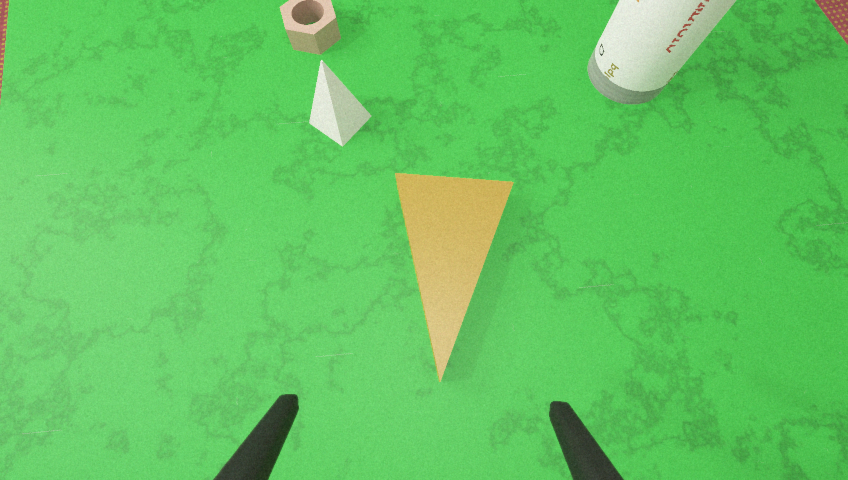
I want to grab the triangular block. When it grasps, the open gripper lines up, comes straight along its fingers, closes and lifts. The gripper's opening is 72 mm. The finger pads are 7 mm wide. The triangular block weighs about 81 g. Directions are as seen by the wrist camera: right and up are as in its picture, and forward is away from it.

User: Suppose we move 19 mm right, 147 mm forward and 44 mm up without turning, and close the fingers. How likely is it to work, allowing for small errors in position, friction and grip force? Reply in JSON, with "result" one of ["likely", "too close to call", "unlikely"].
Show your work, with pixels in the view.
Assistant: Open fingertips: (396, 244) and (508, 247)
Their height above the table: 6 mm
Way in: clear.
The fingers overlap it by 18 mm from their tips.
Width at the pads: 51 mm
Once gripped, the pads press on it about 15° from head-on.
Weight: about 81 g
Center of mass: (449, 243)
The pads can hold that.
Answer: {"result": "likely"}
